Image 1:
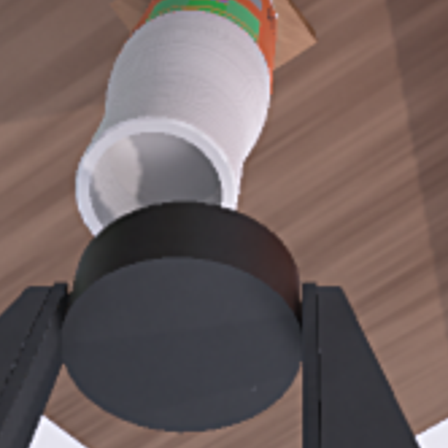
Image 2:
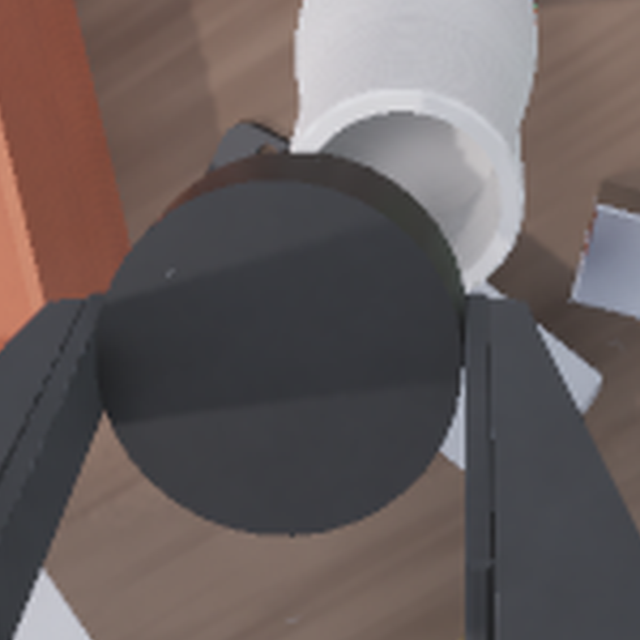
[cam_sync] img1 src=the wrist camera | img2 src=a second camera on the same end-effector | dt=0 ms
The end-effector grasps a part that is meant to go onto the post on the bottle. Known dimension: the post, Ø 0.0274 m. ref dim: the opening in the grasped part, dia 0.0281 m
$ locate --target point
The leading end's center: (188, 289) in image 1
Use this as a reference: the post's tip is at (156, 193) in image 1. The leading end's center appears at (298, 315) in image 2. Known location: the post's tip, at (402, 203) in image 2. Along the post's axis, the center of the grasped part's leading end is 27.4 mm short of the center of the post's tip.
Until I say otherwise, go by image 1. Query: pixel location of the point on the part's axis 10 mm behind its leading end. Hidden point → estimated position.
(183, 341)
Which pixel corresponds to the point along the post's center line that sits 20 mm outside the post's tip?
(136, 251)
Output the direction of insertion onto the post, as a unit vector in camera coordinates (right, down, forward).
[0.00, -0.32, 0.95]
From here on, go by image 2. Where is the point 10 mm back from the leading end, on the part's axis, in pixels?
(281, 353)
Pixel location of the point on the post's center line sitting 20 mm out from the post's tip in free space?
(393, 295)
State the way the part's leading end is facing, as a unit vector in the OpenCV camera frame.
[0.03, -0.12, 0.99]
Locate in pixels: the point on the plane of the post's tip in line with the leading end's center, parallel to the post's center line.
(325, 186)
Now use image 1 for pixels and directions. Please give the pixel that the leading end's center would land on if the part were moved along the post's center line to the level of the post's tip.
(207, 205)
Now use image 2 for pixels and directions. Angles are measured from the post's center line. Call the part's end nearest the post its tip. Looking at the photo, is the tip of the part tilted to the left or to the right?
To the right.
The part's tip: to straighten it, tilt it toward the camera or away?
Toward, by 11°.
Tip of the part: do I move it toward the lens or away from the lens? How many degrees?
Toward the lens, 11°
